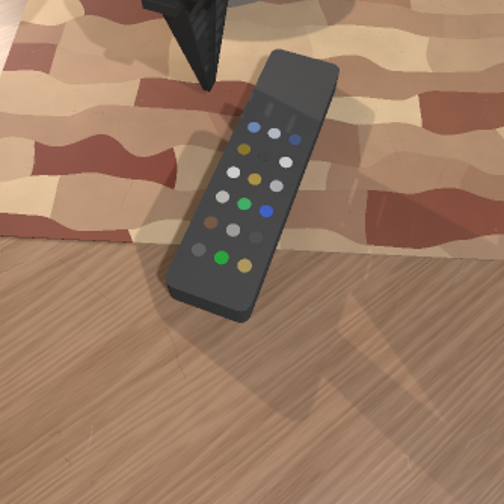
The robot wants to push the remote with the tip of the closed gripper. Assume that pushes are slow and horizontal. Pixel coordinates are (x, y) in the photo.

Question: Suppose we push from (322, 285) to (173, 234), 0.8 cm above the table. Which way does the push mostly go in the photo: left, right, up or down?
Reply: left

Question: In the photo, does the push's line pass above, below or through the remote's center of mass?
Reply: Below it

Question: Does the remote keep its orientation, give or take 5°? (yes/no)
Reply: no
